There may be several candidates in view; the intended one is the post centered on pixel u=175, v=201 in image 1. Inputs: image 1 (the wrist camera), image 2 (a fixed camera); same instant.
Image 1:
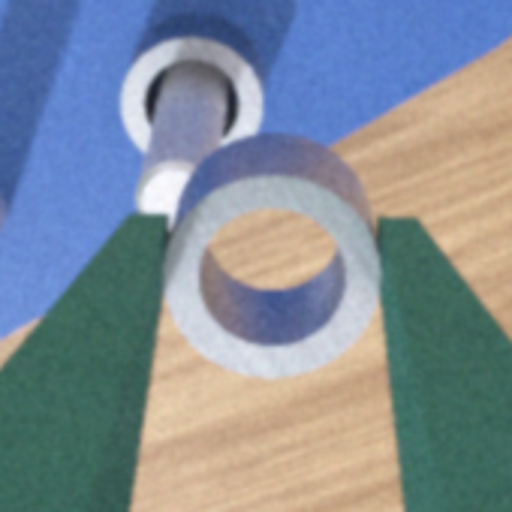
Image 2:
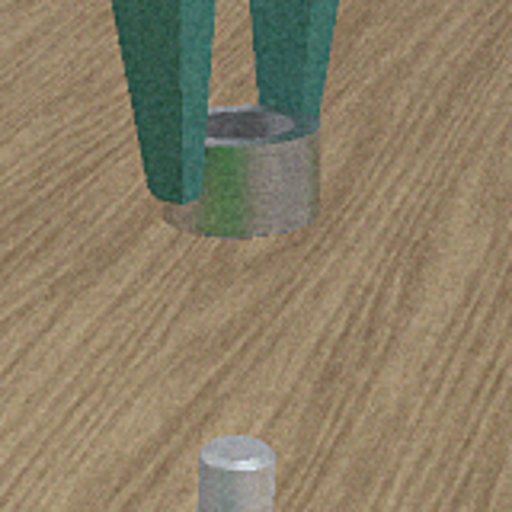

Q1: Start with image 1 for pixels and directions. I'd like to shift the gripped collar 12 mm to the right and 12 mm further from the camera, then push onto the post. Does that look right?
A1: No. That move goes the wrong way. Swing the gripped collar's rear end 3° further from the camera, pivoting on its leading end. Move the gripped collar 12 mm to the left and 12 mm further from the camera. Then guide it straight on.
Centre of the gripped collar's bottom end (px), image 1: (273, 226)
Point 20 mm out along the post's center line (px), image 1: (162, 273)
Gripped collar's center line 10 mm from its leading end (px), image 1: (272, 265)
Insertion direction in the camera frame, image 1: [-0.01, -0.25, 0.97]
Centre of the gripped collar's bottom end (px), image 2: (240, 214)
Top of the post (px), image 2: (237, 447)
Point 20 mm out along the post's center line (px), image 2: (243, 314)
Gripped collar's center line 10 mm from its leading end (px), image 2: (240, 146)
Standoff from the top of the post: 29 mm
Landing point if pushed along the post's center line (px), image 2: (233, 400)
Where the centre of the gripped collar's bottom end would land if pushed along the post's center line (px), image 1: (275, 128)
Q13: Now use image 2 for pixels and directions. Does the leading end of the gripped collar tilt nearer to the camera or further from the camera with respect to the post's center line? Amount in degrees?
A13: Nearer, 2°
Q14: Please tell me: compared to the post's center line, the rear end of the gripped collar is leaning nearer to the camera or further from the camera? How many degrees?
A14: Further, 2°
